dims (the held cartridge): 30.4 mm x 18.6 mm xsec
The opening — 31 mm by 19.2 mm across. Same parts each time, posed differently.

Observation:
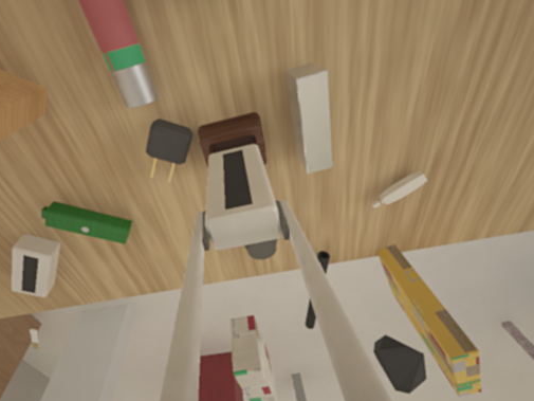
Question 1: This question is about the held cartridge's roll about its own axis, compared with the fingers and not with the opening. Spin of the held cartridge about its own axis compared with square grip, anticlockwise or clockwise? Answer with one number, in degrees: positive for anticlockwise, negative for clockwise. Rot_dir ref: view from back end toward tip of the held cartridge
5.5
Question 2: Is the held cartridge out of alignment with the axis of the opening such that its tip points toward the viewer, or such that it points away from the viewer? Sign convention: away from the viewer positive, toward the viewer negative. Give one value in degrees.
0.0
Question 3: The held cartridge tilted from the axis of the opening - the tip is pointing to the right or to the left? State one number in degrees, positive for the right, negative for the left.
0.5
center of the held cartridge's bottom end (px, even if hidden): [235, 161]
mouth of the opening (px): [234, 152]
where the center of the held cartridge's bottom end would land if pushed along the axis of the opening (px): [234, 153]

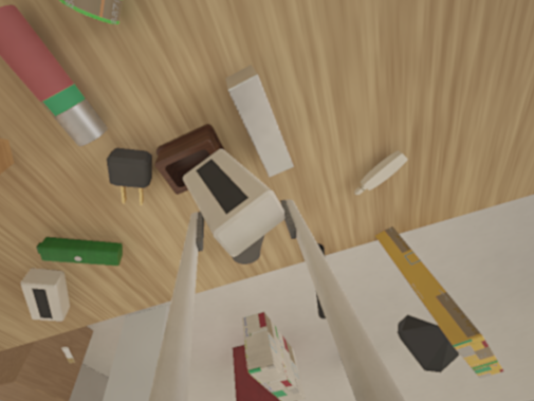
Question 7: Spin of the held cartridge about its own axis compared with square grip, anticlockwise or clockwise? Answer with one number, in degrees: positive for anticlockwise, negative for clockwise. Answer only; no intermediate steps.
22.7
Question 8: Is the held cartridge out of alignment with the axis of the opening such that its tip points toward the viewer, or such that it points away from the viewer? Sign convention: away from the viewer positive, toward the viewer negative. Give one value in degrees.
11.1
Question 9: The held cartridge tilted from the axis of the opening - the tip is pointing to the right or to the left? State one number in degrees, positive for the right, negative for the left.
-16.1
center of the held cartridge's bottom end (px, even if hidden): [209, 172]
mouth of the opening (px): [191, 169]
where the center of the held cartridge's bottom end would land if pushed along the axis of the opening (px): [209, 164]

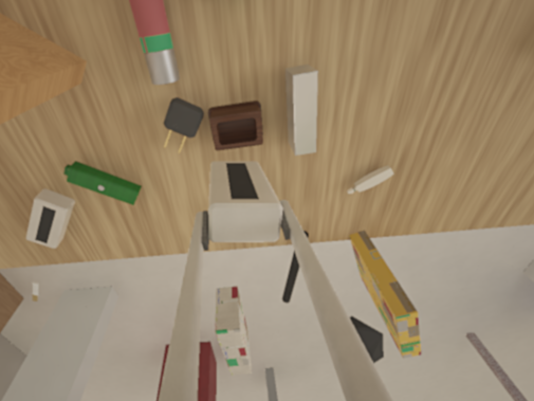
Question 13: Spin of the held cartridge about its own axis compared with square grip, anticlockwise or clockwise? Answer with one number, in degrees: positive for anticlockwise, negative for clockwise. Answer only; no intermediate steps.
-9.7
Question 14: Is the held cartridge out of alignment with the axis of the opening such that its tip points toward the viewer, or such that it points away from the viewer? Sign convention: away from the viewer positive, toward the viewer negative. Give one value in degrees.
11.5
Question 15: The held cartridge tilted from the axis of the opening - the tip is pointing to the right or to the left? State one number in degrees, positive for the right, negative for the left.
-3.1
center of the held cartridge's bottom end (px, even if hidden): [234, 174]
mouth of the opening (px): [237, 131]
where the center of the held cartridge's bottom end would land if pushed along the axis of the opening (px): [232, 139]

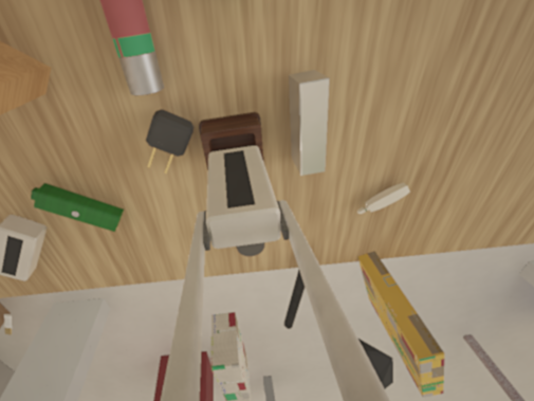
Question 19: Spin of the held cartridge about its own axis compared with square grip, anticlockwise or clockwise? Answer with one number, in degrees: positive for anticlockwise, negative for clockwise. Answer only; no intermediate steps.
0.0
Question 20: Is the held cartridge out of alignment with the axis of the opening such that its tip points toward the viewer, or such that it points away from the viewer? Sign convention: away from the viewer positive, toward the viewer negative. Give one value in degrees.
0.0
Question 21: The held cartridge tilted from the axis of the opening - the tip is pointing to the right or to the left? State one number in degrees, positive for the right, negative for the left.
0.0
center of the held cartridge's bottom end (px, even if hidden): [234, 161]
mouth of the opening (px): [233, 149]
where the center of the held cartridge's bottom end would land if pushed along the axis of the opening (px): [233, 149]

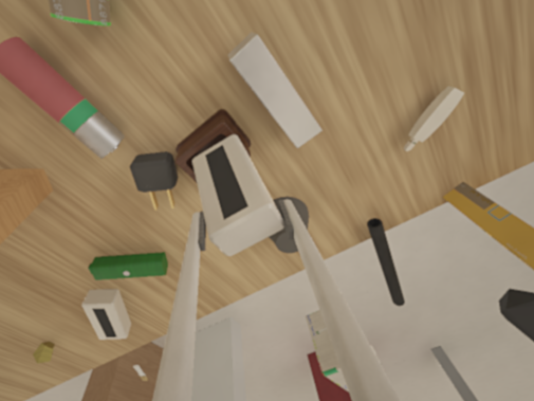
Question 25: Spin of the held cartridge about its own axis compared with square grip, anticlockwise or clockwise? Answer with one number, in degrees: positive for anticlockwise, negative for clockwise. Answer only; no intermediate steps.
20.5
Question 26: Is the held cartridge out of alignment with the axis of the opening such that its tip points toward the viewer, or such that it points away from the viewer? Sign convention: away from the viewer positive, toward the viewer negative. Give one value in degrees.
-5.7
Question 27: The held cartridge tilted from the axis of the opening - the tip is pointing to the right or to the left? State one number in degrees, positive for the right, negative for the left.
-10.9
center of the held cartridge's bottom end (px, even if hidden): [220, 156]
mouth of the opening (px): [212, 158]
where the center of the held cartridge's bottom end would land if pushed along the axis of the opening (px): [220, 153]

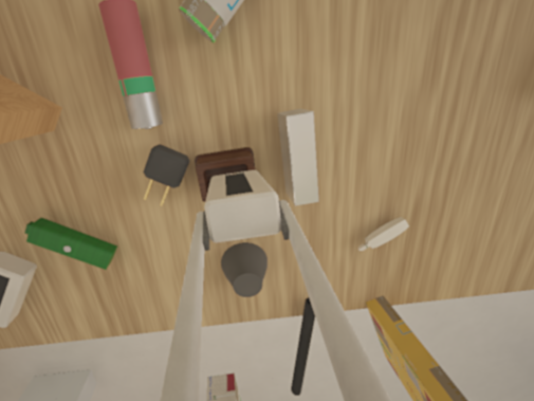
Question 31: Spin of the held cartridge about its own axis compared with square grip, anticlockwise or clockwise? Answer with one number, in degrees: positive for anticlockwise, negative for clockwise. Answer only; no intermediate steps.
-0.1
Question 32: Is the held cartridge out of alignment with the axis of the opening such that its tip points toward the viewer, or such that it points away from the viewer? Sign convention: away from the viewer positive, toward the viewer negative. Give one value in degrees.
8.2
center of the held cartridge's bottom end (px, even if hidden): [236, 186]
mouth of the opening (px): [227, 180]
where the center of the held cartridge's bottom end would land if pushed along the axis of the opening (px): [234, 180]

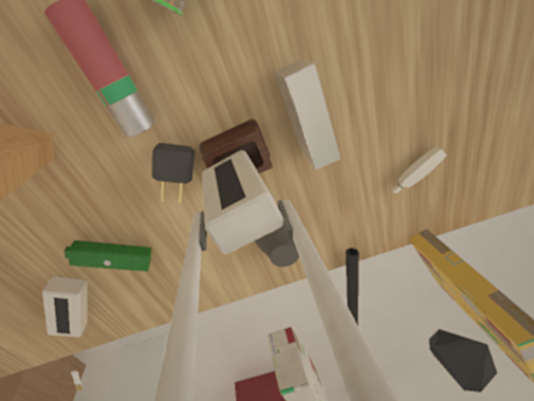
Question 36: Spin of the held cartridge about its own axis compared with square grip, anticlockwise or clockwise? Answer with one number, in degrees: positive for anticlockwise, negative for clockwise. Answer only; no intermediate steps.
19.9
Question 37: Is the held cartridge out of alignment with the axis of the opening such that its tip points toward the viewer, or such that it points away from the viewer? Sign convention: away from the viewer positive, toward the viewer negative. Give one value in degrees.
4.3
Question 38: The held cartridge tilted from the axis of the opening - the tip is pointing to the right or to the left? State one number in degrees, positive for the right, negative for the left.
-3.1
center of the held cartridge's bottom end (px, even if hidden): [228, 172]
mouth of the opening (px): [237, 162]
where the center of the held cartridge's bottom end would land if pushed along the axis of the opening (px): [227, 167]

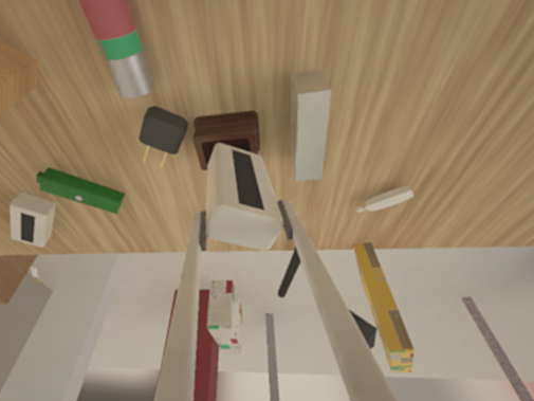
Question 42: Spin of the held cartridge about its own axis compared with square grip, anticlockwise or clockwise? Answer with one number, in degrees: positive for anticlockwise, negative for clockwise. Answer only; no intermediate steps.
-27.9
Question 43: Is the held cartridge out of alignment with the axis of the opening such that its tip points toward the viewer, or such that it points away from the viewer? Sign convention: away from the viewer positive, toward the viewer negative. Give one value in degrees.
11.9
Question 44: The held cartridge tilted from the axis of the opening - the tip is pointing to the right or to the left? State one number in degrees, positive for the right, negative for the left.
-4.5
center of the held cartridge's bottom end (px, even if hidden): [234, 161]
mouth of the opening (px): [226, 152]
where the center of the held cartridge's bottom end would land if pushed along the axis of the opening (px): [235, 150]
